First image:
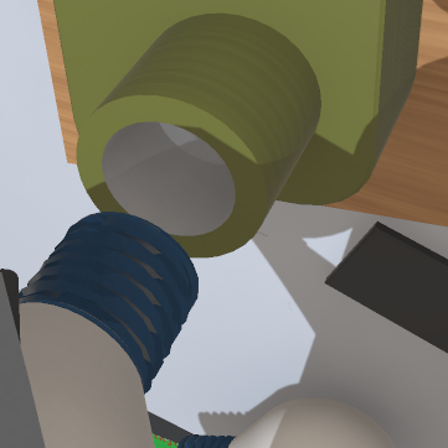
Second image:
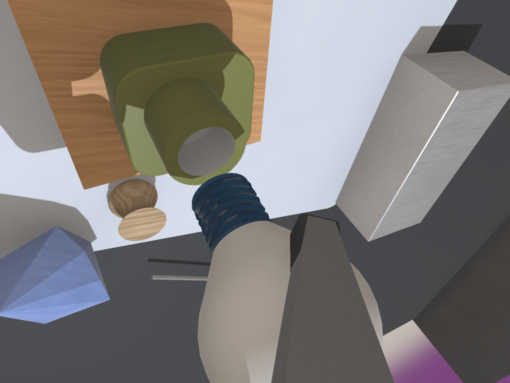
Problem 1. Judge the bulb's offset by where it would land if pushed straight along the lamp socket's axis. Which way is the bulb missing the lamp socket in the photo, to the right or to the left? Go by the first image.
It's missing it to the right.

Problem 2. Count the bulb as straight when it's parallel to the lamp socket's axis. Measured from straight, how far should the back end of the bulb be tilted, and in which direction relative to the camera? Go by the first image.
3°, away from the camera

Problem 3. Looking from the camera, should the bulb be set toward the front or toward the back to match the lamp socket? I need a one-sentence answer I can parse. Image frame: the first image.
It should be set toward the back.

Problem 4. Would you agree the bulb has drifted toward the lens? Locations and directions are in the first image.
Yes

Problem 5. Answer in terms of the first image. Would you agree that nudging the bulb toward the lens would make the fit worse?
Yes
